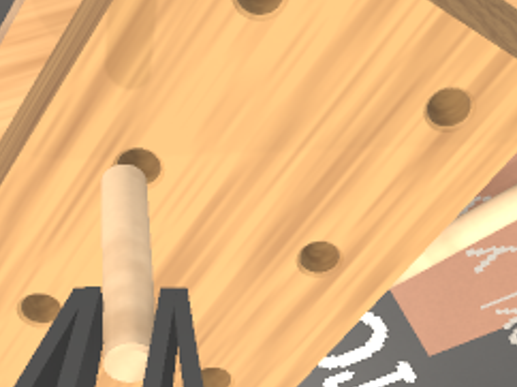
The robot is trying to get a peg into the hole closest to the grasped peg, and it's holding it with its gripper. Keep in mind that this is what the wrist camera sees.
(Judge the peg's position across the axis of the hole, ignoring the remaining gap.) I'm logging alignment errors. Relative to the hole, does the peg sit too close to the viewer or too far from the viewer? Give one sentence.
It sits too close to the viewer.
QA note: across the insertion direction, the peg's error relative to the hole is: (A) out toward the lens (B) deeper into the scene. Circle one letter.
A
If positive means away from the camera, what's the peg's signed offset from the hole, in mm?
-3 mm
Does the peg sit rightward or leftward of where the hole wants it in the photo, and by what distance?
Leftward, 2 mm
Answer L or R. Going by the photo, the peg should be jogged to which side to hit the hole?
R
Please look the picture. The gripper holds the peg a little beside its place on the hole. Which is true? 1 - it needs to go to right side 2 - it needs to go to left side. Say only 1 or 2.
1
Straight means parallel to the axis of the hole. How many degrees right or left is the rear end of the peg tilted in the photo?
5° right.
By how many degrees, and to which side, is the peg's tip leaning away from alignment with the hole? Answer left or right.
5 degrees, left
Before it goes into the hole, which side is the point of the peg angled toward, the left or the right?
It's angled toward the left.
